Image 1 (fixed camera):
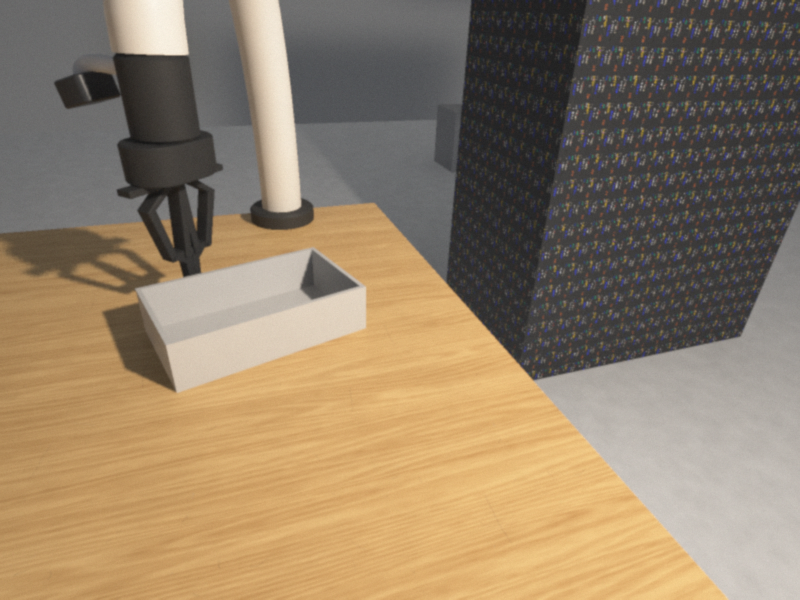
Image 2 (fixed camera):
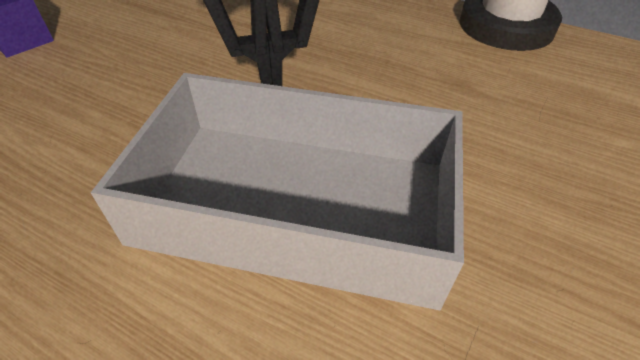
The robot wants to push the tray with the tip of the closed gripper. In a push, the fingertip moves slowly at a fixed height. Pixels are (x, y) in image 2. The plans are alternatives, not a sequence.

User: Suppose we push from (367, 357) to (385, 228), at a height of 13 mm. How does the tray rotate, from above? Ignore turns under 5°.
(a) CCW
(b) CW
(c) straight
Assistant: a

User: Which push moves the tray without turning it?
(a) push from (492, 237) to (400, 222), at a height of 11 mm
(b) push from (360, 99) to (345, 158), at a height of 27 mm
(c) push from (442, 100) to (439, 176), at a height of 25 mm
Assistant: (a)

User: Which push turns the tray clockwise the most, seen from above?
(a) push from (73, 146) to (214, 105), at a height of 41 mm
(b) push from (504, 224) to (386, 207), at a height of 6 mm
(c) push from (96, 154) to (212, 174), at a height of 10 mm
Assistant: (a)
